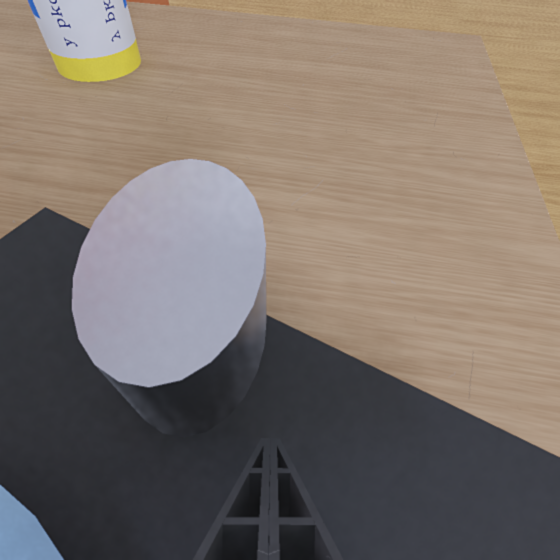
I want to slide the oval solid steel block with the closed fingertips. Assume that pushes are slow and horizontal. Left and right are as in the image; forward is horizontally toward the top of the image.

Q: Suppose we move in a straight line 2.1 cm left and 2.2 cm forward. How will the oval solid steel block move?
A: It slides, and turns clockwise by about 5° (seen from above).
